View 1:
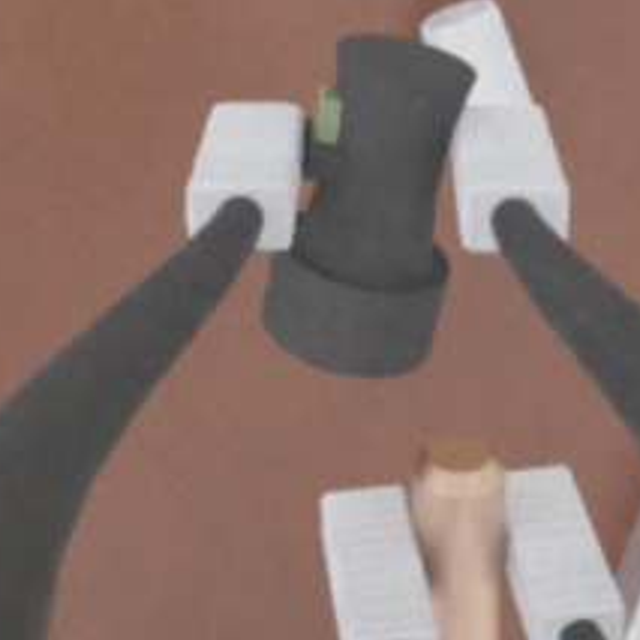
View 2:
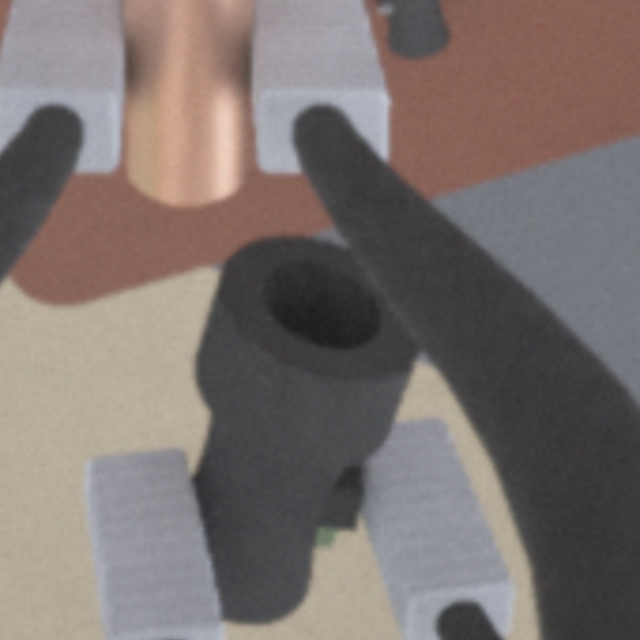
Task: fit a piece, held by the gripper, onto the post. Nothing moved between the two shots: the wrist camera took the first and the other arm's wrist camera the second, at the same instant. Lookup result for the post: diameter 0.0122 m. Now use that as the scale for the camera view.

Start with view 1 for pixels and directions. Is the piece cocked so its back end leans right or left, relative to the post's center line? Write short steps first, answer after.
Leading end at (345, 329)
30 mm back along its center line: (395, 112)
If it were straight, that would be at (339, 109)
The difference has a component of 55.6 px right
At about 8.14 px/mm, that's 55.6 / 8.14 = 6.8 mm
Its back end leans asin(6.8 / 30) = 13° that way, so its leading end points left
So: right
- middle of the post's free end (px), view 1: (459, 453)
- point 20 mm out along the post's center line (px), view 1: (458, 315)
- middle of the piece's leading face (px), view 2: (321, 304)
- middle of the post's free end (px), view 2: (187, 181)
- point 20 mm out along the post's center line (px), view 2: (187, 338)
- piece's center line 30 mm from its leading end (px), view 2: (251, 512)
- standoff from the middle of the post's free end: 18.0 mm
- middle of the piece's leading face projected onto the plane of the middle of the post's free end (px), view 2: (328, 163)
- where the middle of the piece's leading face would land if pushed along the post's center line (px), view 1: (348, 452)
